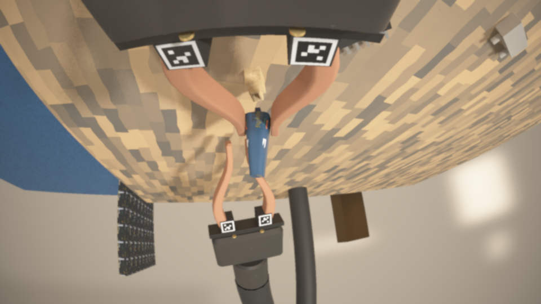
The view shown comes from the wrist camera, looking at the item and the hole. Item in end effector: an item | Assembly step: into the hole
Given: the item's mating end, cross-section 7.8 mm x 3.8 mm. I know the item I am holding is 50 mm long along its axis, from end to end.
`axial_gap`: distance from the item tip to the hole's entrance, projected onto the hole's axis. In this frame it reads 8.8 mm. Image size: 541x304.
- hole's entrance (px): (256, 97)
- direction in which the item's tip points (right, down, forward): [0.00, -0.96, 0.27]
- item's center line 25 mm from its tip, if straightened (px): (261, 139)
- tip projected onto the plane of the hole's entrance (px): (257, 100)
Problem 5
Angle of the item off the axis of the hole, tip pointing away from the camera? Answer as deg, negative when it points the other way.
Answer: -5
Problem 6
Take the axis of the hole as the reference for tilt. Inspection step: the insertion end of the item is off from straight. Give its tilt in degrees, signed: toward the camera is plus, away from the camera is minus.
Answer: 5°
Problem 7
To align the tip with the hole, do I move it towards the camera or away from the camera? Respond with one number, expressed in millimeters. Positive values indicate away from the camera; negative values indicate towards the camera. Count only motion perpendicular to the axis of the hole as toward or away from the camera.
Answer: -4
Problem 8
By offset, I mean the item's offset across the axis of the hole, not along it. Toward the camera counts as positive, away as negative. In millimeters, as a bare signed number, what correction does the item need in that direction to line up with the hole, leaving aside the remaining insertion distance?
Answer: 4
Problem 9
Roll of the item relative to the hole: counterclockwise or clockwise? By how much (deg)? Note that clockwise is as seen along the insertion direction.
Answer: Hard to tell from this view: somewhere between 20° clockwise and 20° counterclockwise. A closer look or another angle would help.
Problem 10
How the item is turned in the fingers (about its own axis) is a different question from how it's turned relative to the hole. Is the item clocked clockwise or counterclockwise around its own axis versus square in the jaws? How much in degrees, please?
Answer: Unclear from this view: somewhere between 20° clockwise and 20° counterclockwise. A closer look or another angle would help.
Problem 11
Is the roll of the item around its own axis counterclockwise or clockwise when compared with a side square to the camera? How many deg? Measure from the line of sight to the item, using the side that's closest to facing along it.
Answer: Unclear from this view: somewhere between 4° clockwise and 36° counterclockwise. I'd look again from closer, or from another side.
